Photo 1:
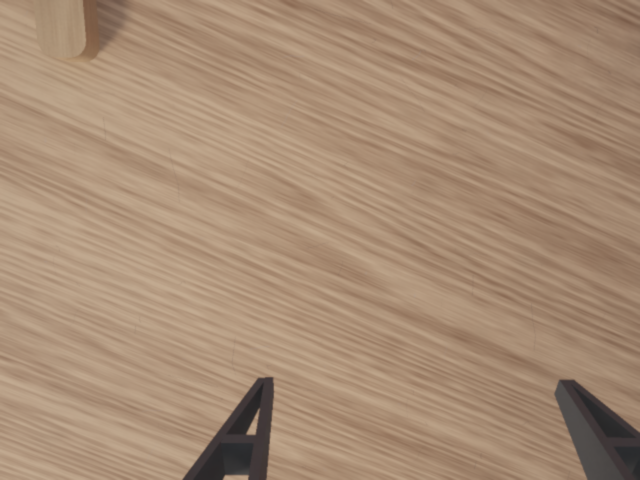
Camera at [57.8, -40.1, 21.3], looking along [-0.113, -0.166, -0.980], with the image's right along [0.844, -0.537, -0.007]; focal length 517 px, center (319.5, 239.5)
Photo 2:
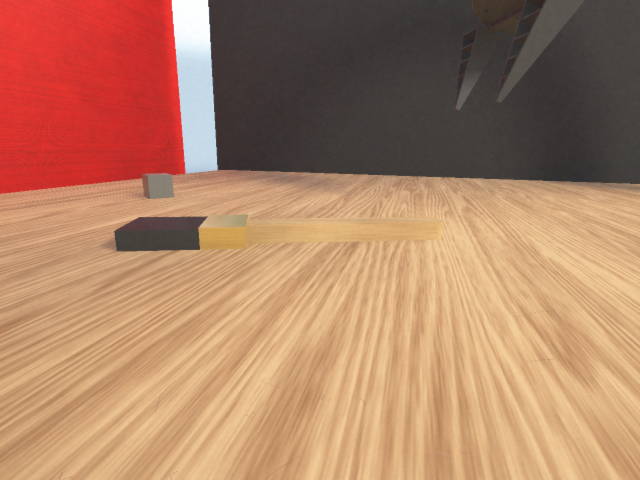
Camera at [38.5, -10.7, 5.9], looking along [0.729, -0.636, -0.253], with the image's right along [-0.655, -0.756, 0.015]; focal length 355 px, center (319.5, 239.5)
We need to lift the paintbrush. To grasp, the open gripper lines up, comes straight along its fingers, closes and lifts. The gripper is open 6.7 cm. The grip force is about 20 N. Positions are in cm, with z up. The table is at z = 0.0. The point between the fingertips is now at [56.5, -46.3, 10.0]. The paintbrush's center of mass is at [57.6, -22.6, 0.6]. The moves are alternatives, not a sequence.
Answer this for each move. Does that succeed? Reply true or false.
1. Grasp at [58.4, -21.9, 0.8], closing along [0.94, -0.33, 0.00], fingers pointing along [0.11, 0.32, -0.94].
true
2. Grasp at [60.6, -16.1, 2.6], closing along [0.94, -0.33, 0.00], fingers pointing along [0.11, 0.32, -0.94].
false
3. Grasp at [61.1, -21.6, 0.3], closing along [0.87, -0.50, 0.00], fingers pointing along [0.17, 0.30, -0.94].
false
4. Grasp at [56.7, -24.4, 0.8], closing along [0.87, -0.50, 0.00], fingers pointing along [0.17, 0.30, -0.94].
true
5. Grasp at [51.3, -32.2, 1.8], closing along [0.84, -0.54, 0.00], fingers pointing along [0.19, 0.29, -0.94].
false
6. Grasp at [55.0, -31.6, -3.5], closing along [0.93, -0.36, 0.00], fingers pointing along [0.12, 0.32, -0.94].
false
